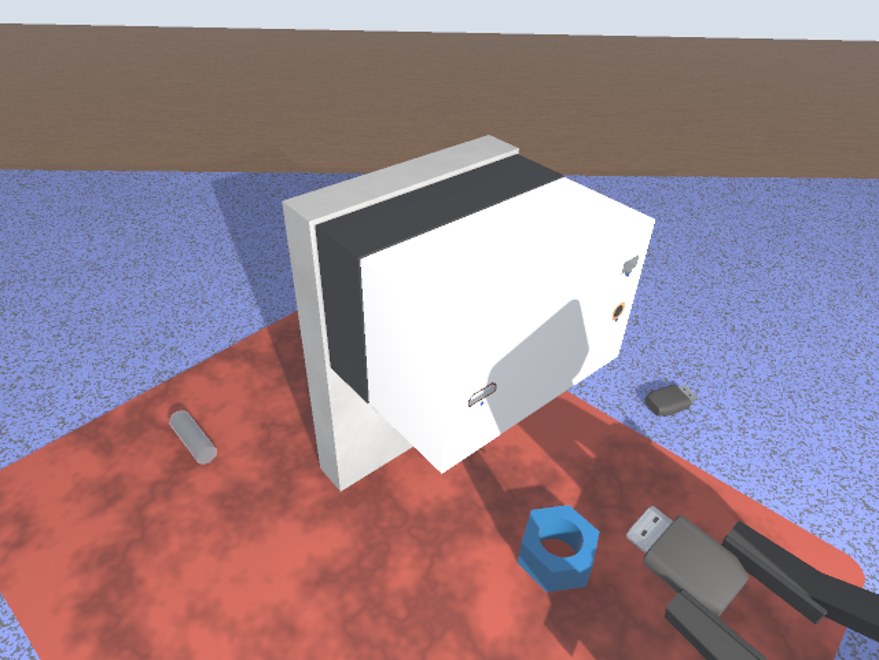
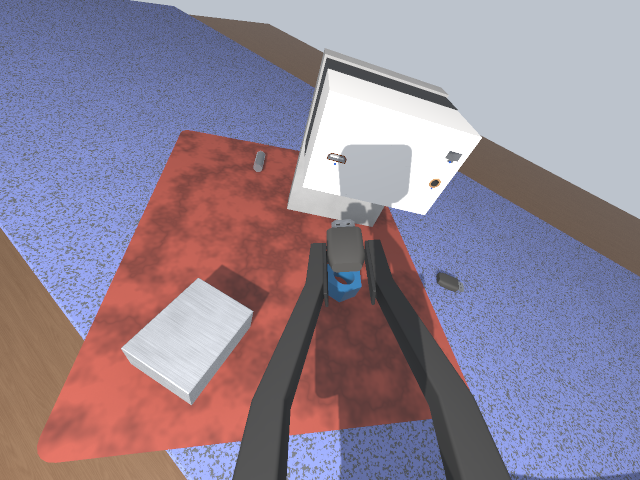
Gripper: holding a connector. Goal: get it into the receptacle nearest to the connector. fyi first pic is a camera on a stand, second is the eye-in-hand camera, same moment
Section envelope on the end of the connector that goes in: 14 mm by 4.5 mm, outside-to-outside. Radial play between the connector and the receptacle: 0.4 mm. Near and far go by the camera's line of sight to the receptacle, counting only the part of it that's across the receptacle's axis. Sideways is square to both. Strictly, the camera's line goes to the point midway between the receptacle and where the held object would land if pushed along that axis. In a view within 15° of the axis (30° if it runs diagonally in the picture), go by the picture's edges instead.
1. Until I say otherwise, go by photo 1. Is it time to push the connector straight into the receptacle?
Not yet. Roll the connector 20 deg clockwise, as seen from its tail end. Then guide it straight in.
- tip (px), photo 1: (639, 520)
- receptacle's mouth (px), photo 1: (482, 393)
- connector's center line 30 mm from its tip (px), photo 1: (718, 584)
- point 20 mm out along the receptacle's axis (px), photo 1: (517, 422)
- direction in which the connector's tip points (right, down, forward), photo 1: [-0.65, -0.49, 0.58]
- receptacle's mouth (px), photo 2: (337, 157)
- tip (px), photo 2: (342, 222)
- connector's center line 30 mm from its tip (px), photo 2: (346, 260)
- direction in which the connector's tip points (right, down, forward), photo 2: [0.00, -0.72, 0.69]
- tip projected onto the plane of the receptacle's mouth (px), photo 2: (337, 157)
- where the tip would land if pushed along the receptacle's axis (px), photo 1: (482, 393)
